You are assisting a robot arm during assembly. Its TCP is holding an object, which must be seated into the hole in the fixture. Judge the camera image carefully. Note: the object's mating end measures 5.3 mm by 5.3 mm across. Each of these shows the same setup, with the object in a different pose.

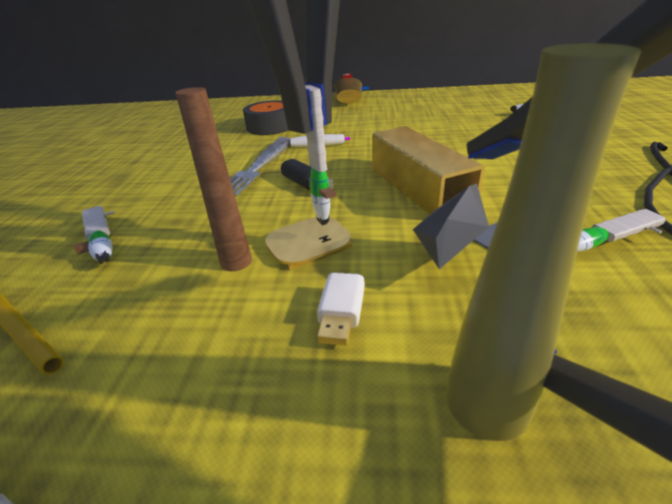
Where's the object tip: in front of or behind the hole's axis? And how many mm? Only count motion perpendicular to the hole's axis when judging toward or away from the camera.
0.1 mm behind
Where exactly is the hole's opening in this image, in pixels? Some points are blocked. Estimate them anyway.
x=324, y=238
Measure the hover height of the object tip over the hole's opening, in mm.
9.8

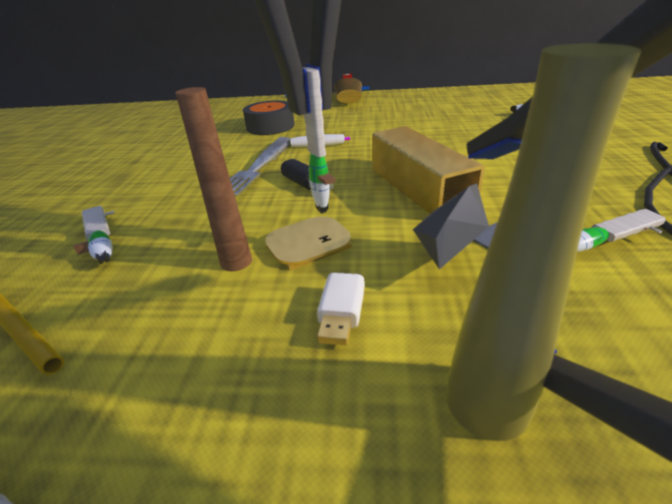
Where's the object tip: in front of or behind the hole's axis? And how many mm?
0.0 mm
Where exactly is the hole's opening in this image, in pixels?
x=324, y=238
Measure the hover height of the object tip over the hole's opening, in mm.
17.3

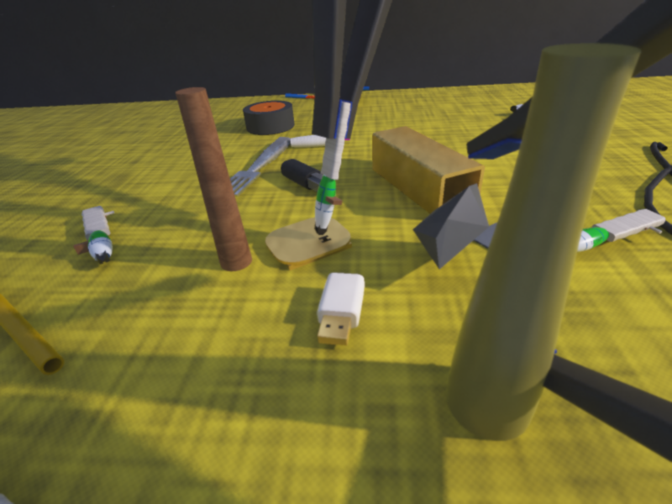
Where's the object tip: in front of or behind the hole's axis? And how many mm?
1.2 mm behind
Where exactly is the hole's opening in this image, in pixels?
x=324, y=238
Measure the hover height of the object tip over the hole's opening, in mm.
2.7

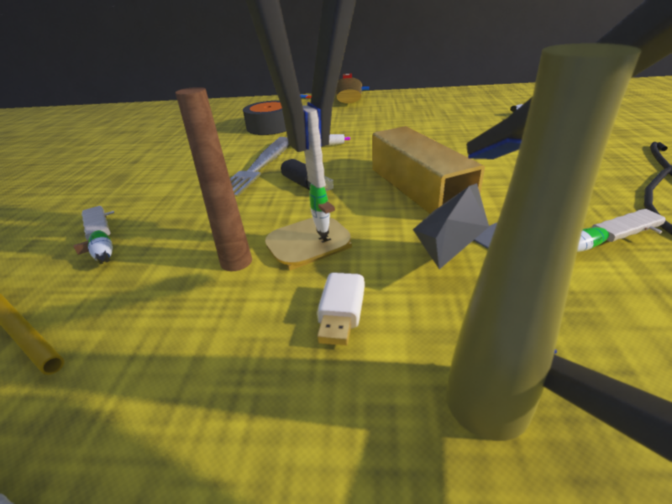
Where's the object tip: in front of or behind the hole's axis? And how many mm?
1.4 mm behind
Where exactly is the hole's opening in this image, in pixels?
x=324, y=238
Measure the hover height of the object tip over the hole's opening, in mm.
1.1

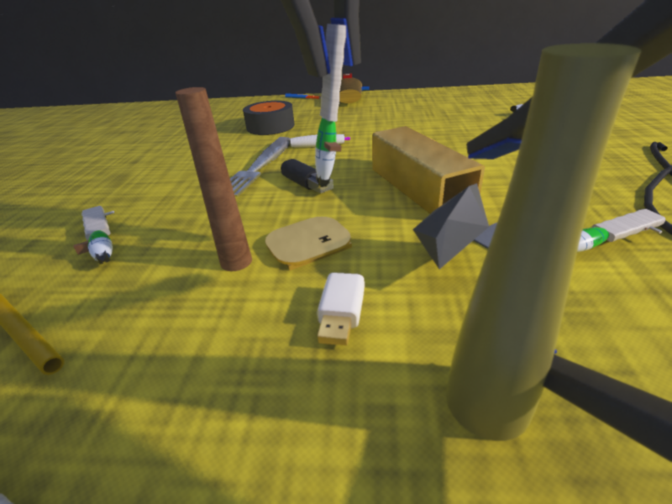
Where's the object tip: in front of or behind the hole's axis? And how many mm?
3.2 mm in front
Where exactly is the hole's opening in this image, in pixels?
x=324, y=238
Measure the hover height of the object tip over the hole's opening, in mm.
33.9

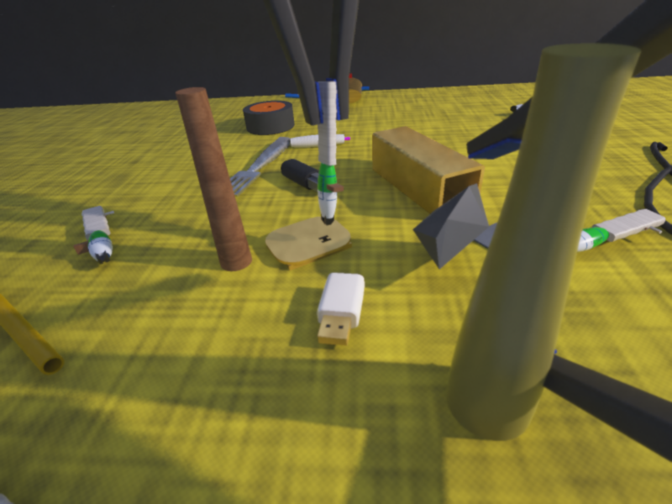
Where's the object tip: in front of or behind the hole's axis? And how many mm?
3.2 mm in front
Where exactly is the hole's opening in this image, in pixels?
x=324, y=238
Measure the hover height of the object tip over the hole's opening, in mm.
11.2

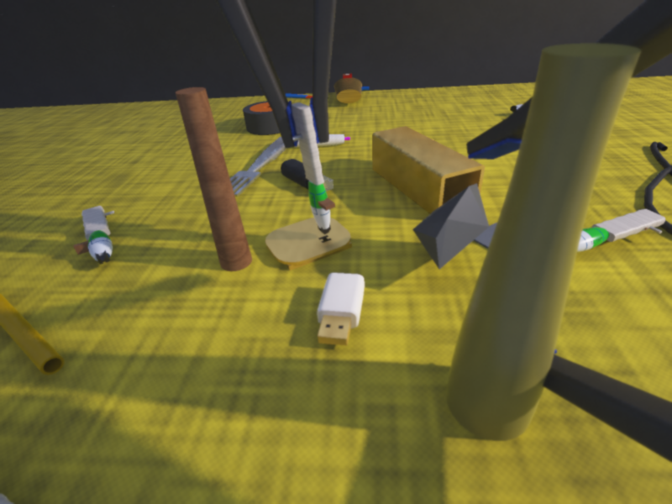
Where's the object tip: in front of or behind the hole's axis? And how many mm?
1.4 mm behind
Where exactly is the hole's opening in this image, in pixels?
x=324, y=238
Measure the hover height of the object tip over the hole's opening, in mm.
3.2

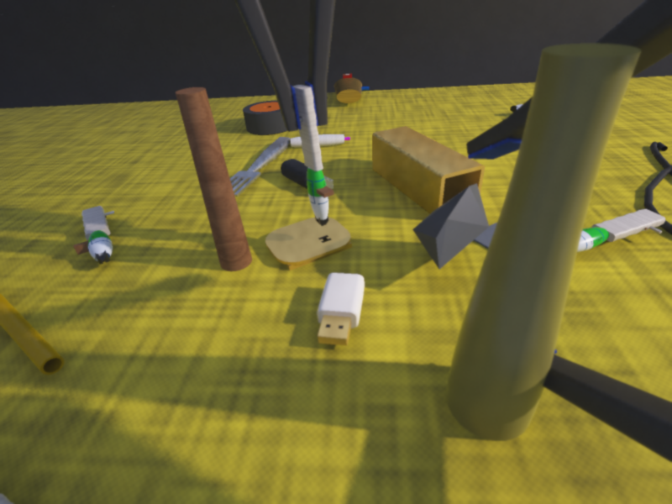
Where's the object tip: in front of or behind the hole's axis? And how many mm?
1.6 mm in front
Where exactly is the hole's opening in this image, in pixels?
x=324, y=238
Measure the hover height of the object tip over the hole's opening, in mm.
10.5
